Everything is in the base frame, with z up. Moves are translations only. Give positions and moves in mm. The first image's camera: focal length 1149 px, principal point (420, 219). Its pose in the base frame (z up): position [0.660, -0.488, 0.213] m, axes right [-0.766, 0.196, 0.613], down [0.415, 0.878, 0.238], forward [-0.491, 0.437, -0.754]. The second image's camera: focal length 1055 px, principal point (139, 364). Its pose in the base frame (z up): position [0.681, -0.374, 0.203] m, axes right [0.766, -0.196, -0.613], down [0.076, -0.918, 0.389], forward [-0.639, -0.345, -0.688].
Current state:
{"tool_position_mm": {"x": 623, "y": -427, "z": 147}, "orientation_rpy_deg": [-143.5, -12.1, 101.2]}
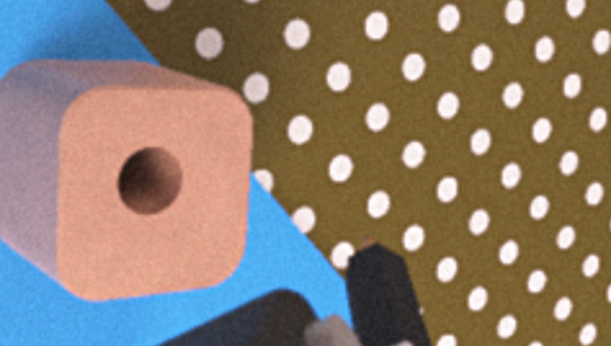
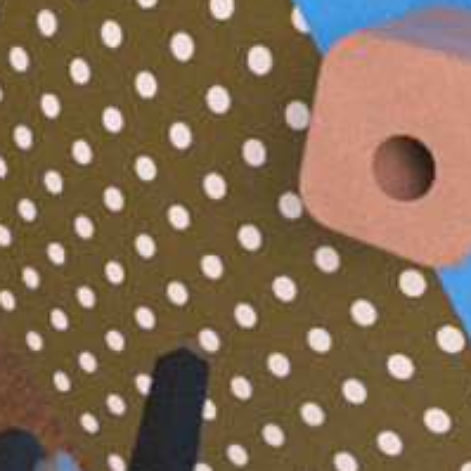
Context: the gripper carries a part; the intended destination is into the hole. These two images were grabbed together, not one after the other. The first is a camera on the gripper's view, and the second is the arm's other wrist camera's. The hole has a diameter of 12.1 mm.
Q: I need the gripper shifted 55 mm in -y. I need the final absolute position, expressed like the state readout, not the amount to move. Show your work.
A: Now at {"x": 623, "y": -427, "z": 147}
Move by {"x": 0, "y": -55, "z": 0}
x: 623 + 0 = 623
y: -427 - 55 = -482
z: 147 + 0 = 147
=> {"x": 623, "y": -482, "z": 147}

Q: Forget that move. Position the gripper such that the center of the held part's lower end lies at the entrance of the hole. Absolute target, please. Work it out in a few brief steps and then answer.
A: Now at {"x": 623, "y": -427, "z": 147}
Move by {"x": 2, "y": 6, "z": -64}
x: 623 + 2 = 625
y: -427 + 6 = -421
z: 147 - 64 = 83
=> {"x": 625, "y": -421, "z": 83}
